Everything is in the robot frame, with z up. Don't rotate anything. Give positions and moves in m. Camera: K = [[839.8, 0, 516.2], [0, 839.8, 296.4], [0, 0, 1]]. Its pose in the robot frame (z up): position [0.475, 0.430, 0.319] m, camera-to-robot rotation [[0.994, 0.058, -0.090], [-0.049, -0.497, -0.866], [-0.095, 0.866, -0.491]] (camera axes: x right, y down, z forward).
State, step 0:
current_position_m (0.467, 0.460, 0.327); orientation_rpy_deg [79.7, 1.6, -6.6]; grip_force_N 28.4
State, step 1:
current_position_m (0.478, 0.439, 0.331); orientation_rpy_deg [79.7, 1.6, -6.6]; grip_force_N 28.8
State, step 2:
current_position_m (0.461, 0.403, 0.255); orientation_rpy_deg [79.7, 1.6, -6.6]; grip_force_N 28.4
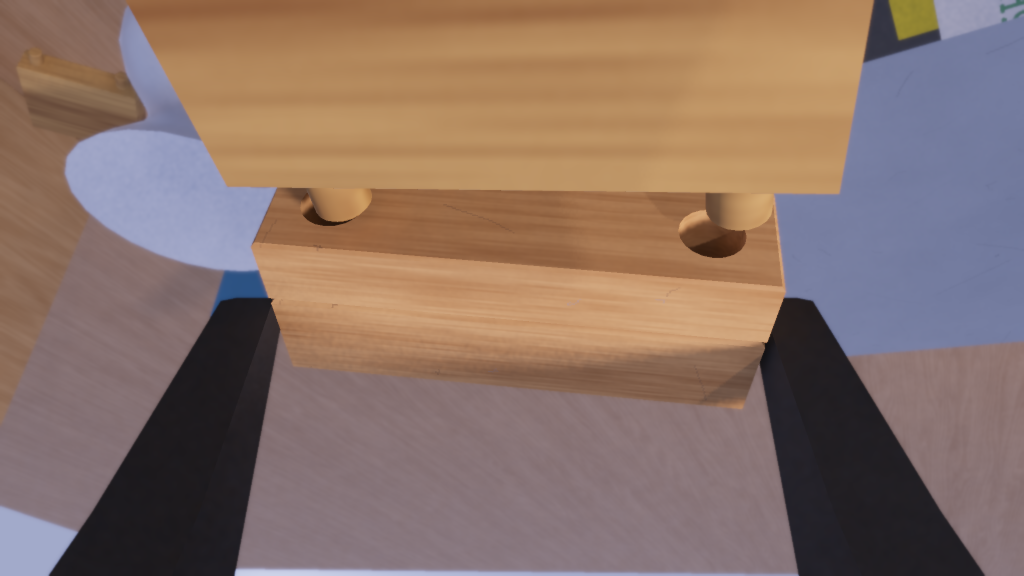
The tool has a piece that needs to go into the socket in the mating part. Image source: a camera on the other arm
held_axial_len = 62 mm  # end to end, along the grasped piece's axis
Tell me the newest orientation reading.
[79.7, 1.6, -6.6]
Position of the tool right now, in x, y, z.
(0.461, 0.403, 0.255)
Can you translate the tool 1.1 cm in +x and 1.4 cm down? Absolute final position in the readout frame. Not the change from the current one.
(0.472, 0.403, 0.241)
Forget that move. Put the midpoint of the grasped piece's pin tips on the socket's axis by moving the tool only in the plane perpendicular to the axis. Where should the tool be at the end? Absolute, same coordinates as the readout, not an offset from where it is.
(0.459, 0.403, 0.252)
